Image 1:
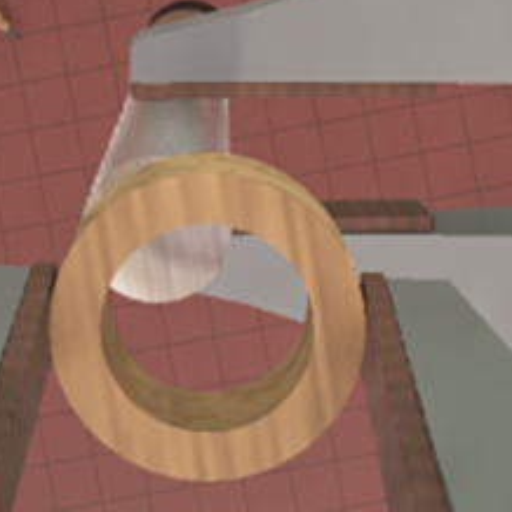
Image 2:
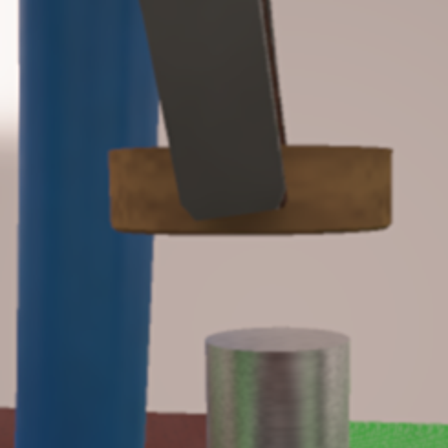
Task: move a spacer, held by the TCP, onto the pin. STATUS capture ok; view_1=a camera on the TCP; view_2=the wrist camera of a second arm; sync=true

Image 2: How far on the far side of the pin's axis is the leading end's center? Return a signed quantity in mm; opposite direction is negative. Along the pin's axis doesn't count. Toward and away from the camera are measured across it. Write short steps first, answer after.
Image 2: leading end at (252, 228), pin at (277, 338)
Image 1: leading end at (208, 296), pin at (156, 229)
Let g be the gap along the axis, d the offset away from image 2's camera, and s the offset to the right in image 2
s ≈ -1.7 mm
In image 2 it looks 7.4 mm out along the axis: 0.99 g + 0.17 d = 7.4
In image 1 it looks 3.9 mm across the axis (right is positive): -0.98 d - 0.19 s = 3.9
Solving: g = 8.1 mm, d = -3.6 mm
Answer: -3.6
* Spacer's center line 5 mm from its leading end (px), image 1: (207, 328)
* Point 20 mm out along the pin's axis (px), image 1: (135, 349)
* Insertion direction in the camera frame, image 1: [0.01, -0.08, 1.00]
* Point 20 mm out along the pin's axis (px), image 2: (275, 55)
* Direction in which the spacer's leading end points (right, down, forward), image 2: [0.01, 0.99, 0.15]
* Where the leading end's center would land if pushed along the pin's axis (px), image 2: (253, 347)
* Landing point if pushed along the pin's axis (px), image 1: (209, 252)
